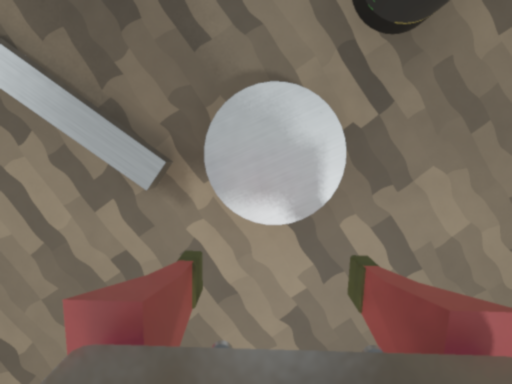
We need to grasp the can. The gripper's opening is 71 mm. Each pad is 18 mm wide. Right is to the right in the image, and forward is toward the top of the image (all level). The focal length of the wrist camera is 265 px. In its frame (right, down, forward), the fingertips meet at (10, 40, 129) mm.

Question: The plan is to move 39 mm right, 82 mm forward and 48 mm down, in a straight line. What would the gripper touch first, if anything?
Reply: The can

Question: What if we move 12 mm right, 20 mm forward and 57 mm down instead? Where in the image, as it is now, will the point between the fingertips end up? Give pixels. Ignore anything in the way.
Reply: (288, 209)

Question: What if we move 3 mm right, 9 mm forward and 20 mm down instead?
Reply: (278, 242)

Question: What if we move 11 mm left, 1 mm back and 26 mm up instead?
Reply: (251, 304)

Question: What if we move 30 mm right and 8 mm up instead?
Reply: (341, 281)

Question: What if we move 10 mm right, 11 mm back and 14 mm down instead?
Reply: (291, 281)

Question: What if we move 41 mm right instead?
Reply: (360, 273)

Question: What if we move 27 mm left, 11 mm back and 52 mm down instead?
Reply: (230, 254)

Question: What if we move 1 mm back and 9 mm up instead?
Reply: (276, 283)
